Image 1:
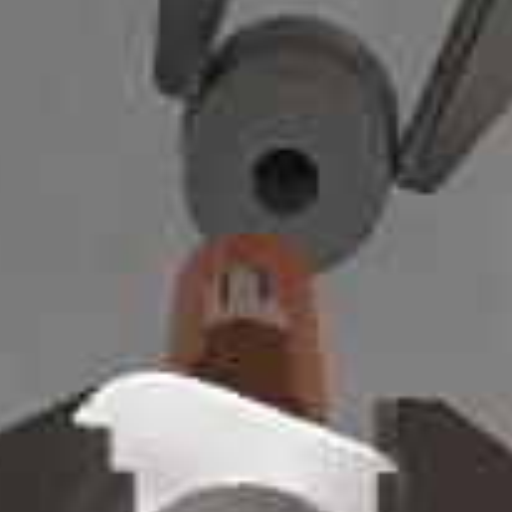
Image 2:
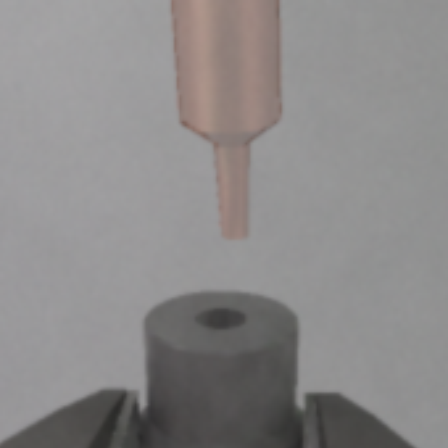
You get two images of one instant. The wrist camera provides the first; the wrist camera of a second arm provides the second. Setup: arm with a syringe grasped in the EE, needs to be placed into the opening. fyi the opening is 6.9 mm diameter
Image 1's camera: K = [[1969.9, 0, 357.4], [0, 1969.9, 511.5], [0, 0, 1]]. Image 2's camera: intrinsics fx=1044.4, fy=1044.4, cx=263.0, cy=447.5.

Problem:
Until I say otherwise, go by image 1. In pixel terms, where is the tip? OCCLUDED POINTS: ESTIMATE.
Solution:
(244, 253)
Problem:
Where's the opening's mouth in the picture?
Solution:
(284, 182)
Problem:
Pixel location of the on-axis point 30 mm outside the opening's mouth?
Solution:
(270, 277)
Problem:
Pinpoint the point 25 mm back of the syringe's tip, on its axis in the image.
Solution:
(244, 332)
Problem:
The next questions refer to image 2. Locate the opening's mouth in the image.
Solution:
(221, 318)
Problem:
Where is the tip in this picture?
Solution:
(235, 234)
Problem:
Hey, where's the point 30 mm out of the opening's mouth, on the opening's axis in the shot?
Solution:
(219, 82)
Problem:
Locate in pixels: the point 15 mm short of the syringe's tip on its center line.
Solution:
(230, 120)
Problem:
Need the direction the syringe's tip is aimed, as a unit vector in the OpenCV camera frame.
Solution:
[0.03, 0.83, 0.55]
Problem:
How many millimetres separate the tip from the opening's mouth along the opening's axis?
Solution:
9.7 mm
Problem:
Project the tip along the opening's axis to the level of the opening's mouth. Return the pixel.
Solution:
(235, 303)
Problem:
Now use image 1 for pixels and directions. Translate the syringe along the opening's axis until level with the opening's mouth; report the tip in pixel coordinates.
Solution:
(250, 224)
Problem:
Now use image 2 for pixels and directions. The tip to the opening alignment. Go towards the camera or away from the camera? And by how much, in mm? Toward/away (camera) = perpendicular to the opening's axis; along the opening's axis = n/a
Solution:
5.3 mm towards
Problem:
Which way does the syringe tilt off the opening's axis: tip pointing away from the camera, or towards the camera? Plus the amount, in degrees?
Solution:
3° away
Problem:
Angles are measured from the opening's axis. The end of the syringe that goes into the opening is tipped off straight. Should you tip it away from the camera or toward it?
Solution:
toward
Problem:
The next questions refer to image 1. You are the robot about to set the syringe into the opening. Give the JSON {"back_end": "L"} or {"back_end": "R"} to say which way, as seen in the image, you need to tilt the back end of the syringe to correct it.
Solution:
{"back_end": "L"}
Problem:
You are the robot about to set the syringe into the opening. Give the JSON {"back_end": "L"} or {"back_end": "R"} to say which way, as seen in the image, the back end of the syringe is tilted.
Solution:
{"back_end": "R"}
